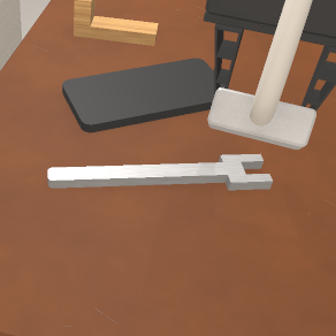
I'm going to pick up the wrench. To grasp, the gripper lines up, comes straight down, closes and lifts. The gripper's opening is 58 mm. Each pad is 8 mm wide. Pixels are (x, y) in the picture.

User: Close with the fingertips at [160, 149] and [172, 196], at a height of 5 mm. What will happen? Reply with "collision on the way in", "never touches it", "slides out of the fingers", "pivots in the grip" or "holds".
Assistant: holds
